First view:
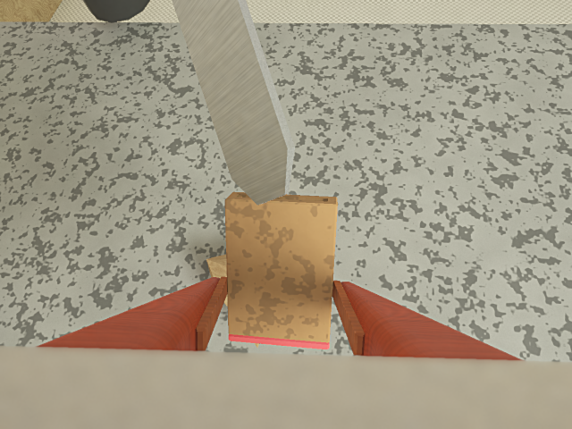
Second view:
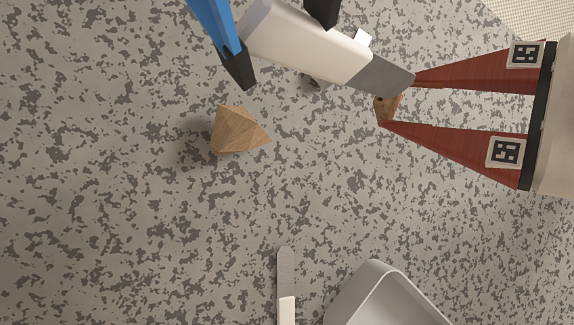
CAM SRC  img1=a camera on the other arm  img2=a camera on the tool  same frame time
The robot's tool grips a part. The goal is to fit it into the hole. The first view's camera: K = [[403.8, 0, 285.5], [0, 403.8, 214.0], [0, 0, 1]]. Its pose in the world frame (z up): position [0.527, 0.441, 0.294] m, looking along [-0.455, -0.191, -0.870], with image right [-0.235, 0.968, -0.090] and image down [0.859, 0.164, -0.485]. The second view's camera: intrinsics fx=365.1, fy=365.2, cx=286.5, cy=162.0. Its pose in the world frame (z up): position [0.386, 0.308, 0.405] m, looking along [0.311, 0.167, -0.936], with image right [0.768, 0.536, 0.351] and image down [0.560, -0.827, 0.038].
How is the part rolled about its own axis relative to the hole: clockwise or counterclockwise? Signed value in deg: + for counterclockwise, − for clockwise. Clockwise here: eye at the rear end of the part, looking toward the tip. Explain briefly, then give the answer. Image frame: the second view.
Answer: Across its tip, its midline runs from (398, 94) to (412, 83)
Matched to the hole, that would run from (403, 97) to (407, 80)
So it's rolled about 41° clockwise
So: -41

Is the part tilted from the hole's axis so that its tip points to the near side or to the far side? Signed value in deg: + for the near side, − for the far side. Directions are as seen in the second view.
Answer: -14

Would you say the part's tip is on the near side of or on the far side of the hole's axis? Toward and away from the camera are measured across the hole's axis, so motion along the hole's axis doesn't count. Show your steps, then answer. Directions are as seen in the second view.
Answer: The second view: tip at (405, 88), hole at (386, 85)
The first view: tip at (272, 199), hole at (282, 197)
Let g be the gap along the axis, d the offset away from the second view's camera, and s the offset to the right in the second view
s ≈ 11.1 mm
In the second view it looks -4.5 mm out along the axis: 0.48 g + 0.87 d - 0.04 s = -4.5
In the first view it looks -0.5 mm out along the axis: 0.97 g + 0.09 d - 0.24 s = -0.5
Solving: g = 2.8 mm, d = -6.2 mm
So: near side

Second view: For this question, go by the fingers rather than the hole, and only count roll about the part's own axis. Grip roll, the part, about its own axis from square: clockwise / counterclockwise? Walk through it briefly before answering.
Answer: Across its tip, its midline runs from (398, 94) to (412, 83)
Square in the fingers, that would run from (400, 95) to (410, 81)
So it's rolled about 16° clockwise
So: clockwise

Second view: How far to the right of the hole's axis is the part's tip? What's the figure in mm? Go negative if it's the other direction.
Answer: 11.1

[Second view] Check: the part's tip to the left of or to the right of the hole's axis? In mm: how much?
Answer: right, 11.1 mm
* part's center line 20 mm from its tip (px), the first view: (242, 111)
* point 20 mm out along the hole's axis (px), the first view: (283, 114)
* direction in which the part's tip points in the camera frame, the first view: [0.32, 0.95, 0.00]
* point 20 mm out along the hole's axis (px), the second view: (383, 68)
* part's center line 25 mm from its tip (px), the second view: (387, 81)
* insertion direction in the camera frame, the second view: [0.32, 0.29, 0.90]
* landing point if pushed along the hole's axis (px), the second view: (405, 91)
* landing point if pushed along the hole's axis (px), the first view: (272, 212)
